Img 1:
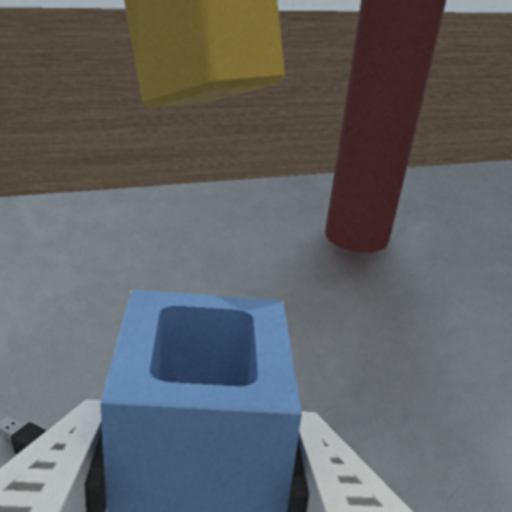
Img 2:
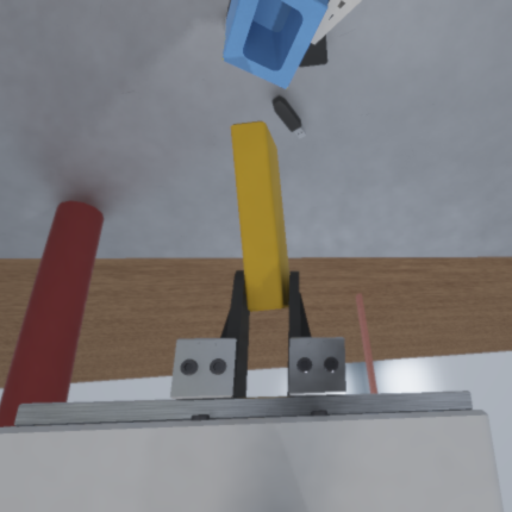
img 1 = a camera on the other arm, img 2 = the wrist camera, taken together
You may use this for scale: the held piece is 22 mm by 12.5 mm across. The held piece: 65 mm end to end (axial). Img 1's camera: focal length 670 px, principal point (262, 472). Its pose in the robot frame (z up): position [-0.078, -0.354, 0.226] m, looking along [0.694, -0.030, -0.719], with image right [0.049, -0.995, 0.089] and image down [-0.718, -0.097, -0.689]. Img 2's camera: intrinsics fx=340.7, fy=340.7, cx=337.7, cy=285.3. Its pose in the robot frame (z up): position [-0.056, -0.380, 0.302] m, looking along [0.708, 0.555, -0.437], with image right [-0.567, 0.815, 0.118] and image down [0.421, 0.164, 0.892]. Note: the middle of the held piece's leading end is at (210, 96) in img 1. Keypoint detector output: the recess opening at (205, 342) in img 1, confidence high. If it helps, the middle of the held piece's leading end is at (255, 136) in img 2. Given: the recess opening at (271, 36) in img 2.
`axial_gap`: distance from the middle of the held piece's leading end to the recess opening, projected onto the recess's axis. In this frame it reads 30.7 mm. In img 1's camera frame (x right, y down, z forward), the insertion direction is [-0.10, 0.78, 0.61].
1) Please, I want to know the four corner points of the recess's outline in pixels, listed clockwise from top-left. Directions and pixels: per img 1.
(160, 304), (253, 310), (259, 387), (147, 381)

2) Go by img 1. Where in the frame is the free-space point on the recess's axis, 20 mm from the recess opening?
(212, 209)

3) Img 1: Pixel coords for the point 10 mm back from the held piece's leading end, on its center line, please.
(199, 15)

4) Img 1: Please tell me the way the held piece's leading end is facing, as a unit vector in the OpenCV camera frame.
[0.13, 0.89, 0.44]

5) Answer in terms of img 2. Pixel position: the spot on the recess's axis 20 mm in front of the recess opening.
(269, 77)

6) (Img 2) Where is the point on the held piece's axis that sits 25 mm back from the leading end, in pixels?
(261, 201)

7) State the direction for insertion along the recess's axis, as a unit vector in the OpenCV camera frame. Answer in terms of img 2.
[-0.04, -0.94, 0.33]

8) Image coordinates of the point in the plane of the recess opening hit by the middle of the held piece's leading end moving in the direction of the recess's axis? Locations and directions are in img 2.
(258, 75)

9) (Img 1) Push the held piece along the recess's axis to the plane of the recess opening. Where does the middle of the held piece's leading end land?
(202, 295)

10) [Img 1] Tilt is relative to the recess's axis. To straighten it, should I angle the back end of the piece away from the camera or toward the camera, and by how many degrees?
Toward the camera, 13 degrees

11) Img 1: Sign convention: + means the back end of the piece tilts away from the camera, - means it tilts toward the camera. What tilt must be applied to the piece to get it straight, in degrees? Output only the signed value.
-13

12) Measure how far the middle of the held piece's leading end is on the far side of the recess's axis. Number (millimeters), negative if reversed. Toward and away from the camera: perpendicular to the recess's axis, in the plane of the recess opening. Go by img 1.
+17

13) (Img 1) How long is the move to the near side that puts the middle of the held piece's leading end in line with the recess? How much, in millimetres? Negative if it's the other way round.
+17

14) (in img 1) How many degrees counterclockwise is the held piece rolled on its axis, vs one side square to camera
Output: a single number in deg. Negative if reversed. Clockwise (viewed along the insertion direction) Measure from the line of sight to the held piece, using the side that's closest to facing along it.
+32

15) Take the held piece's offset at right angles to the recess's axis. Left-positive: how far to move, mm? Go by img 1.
-1 mm

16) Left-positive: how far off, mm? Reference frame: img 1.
1 mm

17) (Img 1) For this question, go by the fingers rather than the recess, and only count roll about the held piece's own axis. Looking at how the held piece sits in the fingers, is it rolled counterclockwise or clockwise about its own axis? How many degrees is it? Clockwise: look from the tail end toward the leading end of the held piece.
Counterclockwise, 8°

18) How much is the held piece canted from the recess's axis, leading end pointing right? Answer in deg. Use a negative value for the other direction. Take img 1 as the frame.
+12

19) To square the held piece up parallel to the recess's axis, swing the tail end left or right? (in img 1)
Right

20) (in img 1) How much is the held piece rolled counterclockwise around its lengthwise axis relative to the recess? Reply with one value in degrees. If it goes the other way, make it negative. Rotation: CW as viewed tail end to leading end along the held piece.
+33

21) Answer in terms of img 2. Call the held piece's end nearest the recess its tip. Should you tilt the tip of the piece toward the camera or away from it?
away

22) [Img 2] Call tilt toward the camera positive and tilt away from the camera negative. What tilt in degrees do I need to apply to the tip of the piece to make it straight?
-16°

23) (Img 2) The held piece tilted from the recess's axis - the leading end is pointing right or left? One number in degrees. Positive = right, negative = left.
-8

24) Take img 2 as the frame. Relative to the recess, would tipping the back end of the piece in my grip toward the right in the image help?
No
